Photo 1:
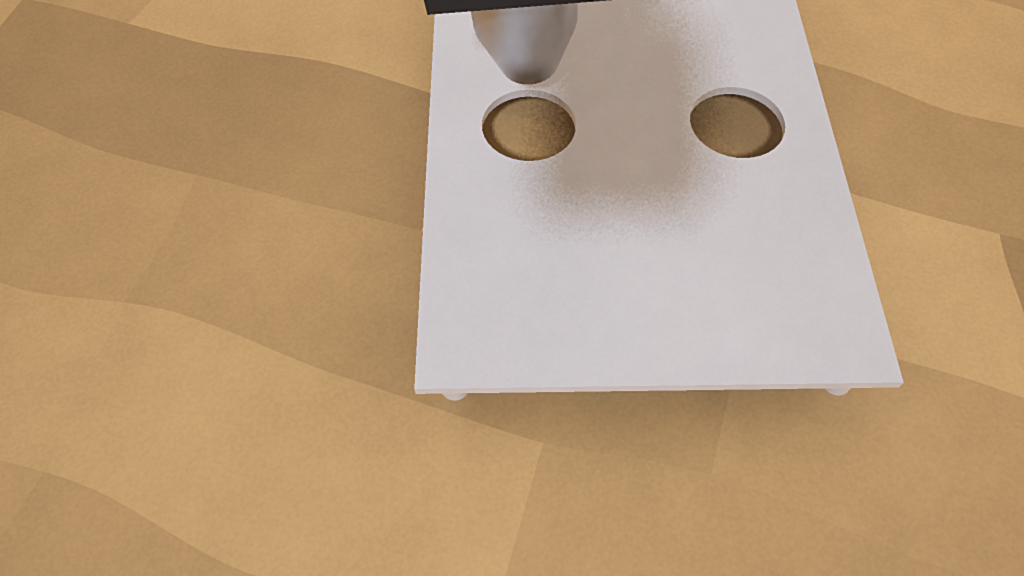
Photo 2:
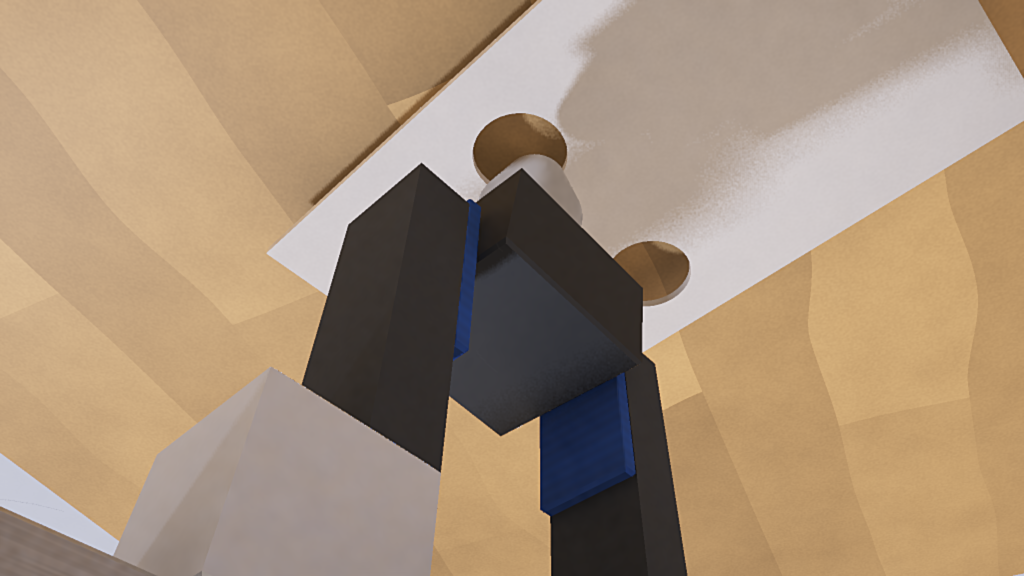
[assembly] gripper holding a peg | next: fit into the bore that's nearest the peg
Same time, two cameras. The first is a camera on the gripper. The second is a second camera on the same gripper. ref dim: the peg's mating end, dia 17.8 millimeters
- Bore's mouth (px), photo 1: (528, 124)
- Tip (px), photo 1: (529, 61)
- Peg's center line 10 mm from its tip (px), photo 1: (525, 21)
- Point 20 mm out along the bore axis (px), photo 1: (530, 44)
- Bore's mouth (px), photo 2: (520, 156)
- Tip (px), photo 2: (535, 180)
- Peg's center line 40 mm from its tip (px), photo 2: (505, 335)
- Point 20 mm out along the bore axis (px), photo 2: (520, 216)
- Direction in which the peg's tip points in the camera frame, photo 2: [0.13, -0.64, 0.76]
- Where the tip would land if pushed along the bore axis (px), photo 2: (534, 144)
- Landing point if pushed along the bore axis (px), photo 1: (528, 109)
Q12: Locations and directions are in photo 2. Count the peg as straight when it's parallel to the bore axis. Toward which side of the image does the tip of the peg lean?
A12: Right
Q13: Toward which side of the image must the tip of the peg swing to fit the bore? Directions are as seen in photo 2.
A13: Left
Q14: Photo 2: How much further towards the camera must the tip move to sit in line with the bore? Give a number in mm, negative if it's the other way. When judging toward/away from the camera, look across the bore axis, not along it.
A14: -2.5
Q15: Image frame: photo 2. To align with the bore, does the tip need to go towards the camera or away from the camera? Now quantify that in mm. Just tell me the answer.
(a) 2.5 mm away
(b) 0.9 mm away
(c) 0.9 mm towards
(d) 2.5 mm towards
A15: a
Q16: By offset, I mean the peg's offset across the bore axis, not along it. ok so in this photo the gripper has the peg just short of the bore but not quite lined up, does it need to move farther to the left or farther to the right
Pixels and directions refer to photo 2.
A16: farther to the left
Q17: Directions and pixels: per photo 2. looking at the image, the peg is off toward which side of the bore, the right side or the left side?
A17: the right side
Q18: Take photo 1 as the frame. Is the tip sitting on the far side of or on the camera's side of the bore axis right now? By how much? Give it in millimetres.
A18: Far side, 3.8 mm
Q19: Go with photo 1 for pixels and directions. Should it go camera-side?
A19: Yes.
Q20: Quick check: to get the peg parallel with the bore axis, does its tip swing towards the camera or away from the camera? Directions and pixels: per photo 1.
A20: Towards
